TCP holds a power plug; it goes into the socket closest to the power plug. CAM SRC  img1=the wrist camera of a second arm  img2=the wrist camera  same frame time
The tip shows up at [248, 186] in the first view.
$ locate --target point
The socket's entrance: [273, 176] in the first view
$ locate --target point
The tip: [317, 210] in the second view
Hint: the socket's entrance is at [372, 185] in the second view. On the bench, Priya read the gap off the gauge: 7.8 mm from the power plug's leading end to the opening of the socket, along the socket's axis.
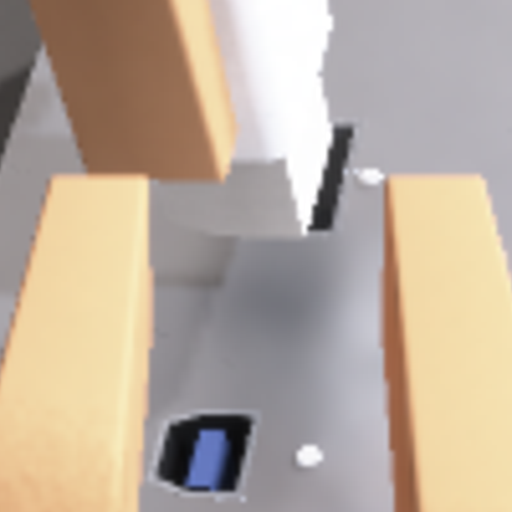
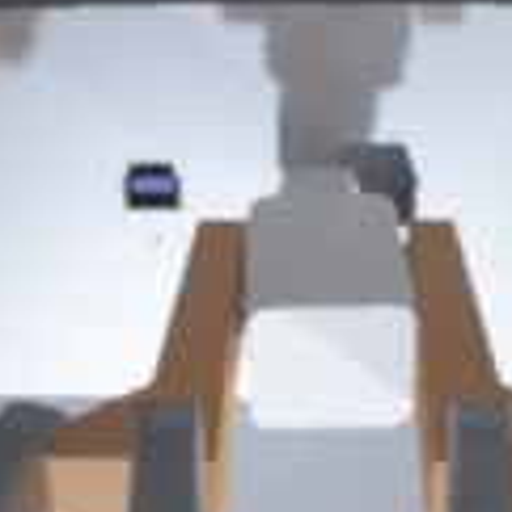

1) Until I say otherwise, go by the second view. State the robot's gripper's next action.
Tilt the power plug's tail end 3° left, pivoting on its tip. Move the power plug 8 mm right. Then slide it straight in.
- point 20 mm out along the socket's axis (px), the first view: [235, 32]
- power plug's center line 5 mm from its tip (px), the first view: [238, 148]
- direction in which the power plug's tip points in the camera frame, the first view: [0.18, 0.67, 0.72]
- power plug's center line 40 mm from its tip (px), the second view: [330, 350]
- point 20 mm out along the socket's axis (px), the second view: [377, 244]
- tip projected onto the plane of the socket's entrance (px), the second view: [317, 188]
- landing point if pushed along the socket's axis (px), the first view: [263, 240]

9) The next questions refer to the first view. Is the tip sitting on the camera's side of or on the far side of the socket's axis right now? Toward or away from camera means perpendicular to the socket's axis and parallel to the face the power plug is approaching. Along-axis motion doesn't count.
camera's side

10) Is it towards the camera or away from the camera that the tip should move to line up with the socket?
away
